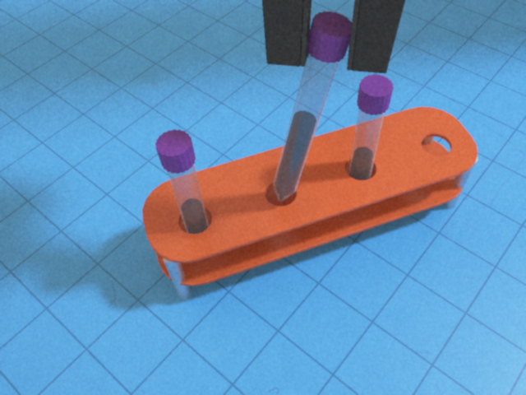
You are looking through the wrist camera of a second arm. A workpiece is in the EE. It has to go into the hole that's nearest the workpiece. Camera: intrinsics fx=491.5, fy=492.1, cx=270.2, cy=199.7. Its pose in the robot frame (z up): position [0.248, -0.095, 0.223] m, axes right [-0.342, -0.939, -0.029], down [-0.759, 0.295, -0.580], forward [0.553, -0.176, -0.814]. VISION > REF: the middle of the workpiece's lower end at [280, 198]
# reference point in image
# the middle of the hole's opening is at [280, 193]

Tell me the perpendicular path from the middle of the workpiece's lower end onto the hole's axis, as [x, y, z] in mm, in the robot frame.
[2.7, -0.9, 0.0]
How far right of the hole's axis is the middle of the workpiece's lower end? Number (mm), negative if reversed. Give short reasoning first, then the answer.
Tip at [280, 198], hole at [280, 193]
Gap along the axis ≈ 0.3 mm
Pushed straight in, it lands at [280, 199]
Its miss has a component of 0.1 px right
Scale that way ≈ 2.8 px/mm
Offset = 0.1 / 2.8 = 0.0 mm
Answer: 0.0
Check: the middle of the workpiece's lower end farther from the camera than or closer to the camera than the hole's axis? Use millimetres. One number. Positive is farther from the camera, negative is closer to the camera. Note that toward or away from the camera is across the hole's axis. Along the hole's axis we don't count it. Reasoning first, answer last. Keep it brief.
Tip at [280, 198], hole at [280, 193]
Gap along the axis ≈ 0.3 mm
Pushed straight in, it lands at [280, 199]
Its miss has a component of 6.4 px closer to the camera
Scale that way ≈ 2.27 px/mm
Offset = 6.4 / 2.27 = 2.8 mm
Answer: -2.8
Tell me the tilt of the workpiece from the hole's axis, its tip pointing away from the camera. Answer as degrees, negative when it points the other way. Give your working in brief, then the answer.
If it were straight, the workpiece would be seen about 36° from end-on
It's seen about 38° from end-on
Its top leans 38 - 36 = 2° farther from the camera, so its tip points closer to the camera
Answer: -2
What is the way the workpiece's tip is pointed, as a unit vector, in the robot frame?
[0.05, 0.18, -0.98]
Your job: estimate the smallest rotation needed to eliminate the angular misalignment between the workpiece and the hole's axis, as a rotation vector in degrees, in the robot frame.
[-11, 3, 0]
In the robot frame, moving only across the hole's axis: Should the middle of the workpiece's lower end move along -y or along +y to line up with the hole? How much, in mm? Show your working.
Move right ≈ 0.0 mm, along [-0.34, -0.94, 0.00]
Move farther from the camera ≈ 2.8 mm, along [0.94, -0.34, 0.00]
y: 0.0 × -0.94 + 2.8 × -0.34 = -1.0 mm
Answer: -y, 1.0 mm
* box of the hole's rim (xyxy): [265, 180, 296, 205]
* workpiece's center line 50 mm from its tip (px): [313, 91]
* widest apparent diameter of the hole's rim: 31 px
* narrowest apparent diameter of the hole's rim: 25 px
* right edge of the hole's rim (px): [296, 192]
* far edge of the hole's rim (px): [280, 180]
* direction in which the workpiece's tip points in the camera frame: [-0.16, 0.59, 0.79]
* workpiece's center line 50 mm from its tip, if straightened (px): [278, 92]
